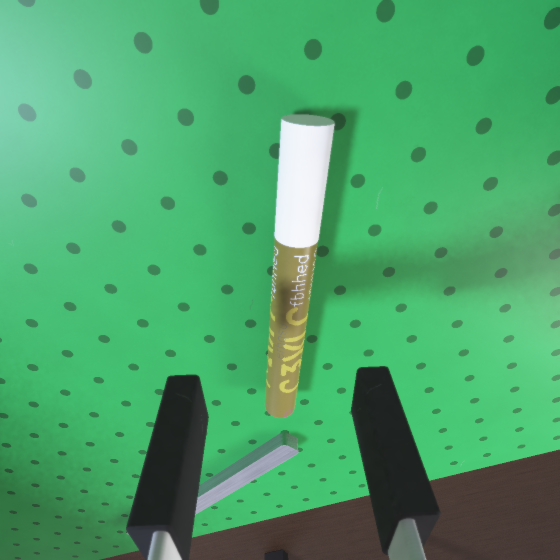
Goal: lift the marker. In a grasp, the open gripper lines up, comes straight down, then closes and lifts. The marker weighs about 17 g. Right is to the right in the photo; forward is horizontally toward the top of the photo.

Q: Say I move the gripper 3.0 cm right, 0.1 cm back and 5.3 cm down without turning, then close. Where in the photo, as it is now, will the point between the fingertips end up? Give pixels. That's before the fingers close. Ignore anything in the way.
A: (345, 290)

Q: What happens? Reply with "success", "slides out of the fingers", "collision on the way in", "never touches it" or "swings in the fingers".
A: collision on the way in

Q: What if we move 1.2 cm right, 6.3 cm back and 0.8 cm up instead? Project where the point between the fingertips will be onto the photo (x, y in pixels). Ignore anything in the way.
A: (310, 511)

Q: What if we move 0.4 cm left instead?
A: (265, 394)

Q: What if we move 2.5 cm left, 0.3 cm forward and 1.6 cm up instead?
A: (189, 438)

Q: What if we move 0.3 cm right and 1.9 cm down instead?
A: (285, 349)
